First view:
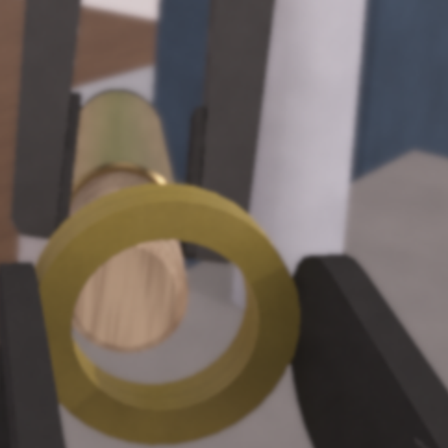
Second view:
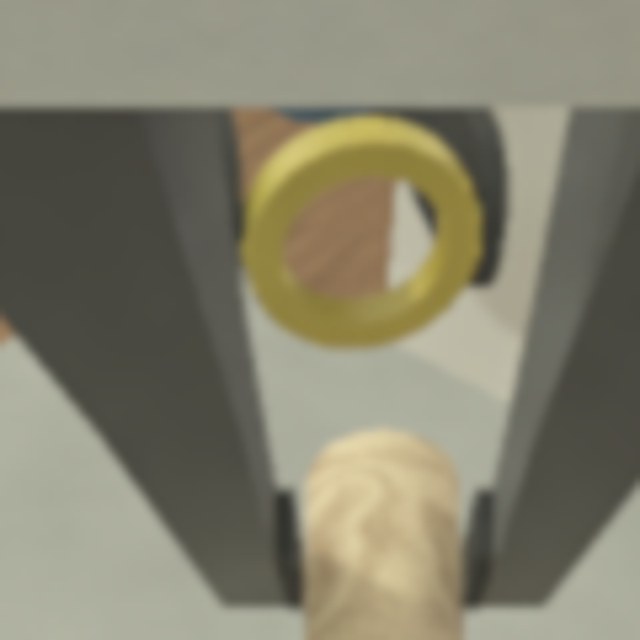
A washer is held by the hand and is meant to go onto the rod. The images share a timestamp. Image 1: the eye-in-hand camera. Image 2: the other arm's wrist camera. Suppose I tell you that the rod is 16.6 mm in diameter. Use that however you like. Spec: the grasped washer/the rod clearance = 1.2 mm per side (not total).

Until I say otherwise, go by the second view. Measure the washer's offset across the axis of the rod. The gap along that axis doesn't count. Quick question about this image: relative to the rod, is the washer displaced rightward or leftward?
It's displaced leftward.

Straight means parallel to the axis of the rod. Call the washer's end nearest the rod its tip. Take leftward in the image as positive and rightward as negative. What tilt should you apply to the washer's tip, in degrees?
10°

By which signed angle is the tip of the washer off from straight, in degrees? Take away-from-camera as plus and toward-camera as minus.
-7°

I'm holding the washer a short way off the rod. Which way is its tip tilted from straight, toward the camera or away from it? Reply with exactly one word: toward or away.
toward

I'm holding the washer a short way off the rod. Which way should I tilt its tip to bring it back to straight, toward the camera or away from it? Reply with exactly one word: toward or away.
away

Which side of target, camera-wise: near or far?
Near.

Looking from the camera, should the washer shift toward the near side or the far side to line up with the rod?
Far side

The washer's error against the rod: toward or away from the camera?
Toward
